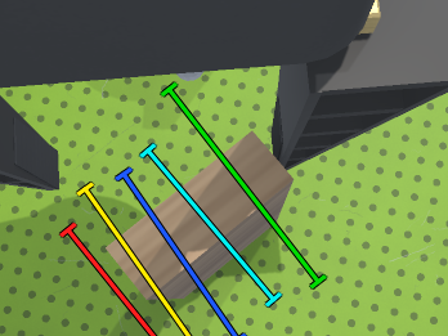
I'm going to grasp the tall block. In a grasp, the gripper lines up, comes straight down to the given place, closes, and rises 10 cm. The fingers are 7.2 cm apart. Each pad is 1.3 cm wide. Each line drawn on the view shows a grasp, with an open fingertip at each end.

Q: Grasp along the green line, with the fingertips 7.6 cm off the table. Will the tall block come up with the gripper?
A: Yes
